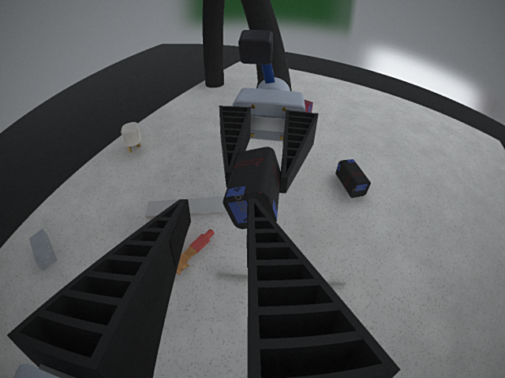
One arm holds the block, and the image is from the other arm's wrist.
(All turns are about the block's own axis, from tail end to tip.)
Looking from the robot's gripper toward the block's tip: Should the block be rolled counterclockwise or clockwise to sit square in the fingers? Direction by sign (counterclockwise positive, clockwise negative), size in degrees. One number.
19
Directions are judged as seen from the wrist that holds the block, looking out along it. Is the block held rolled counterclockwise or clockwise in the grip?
Clockwise
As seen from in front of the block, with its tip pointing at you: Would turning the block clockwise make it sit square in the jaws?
Yes
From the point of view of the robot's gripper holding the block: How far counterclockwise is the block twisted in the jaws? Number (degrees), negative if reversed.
-19
